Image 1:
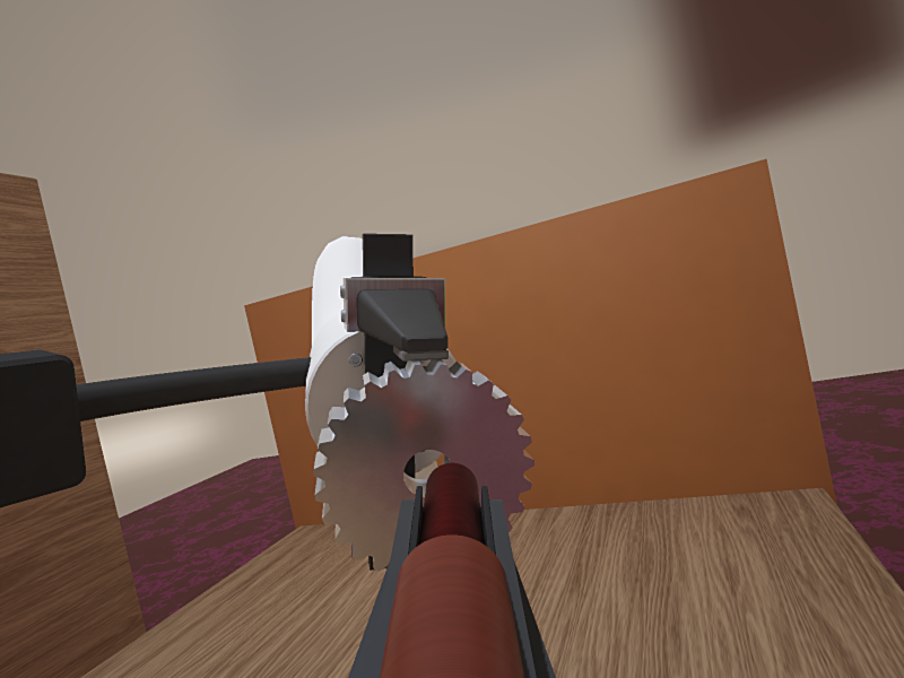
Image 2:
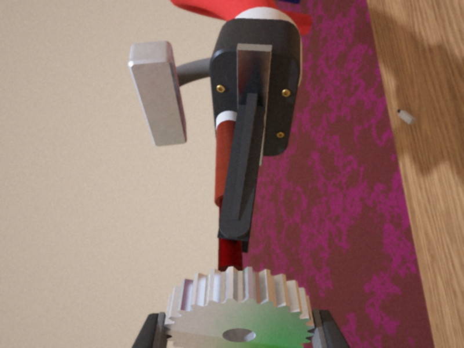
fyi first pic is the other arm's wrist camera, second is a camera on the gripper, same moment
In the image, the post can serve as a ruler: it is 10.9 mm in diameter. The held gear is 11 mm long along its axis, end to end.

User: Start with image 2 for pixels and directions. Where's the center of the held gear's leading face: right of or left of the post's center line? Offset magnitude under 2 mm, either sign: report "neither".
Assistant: Right
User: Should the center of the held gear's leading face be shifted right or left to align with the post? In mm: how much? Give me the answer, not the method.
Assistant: 3.2 mm left
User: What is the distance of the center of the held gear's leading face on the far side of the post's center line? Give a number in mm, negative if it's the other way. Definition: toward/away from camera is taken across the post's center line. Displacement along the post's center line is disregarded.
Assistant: -5.8
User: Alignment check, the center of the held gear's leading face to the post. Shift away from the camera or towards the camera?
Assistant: Away
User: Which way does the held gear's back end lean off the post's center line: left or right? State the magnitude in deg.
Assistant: 1 degree left
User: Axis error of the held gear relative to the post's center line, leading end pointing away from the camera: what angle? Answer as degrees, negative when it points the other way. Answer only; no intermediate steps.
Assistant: 11
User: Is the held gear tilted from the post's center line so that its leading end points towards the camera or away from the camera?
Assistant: Away
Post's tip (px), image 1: (452, 487)
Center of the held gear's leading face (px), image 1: (428, 473)
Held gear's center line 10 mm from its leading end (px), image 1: (422, 458)
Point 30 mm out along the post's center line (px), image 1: (452, 442)
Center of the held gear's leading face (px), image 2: (238, 305)
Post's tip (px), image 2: (230, 269)
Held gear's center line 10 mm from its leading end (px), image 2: (238, 332)
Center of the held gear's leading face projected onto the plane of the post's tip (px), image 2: (237, 264)
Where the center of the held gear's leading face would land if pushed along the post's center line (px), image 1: (424, 502)
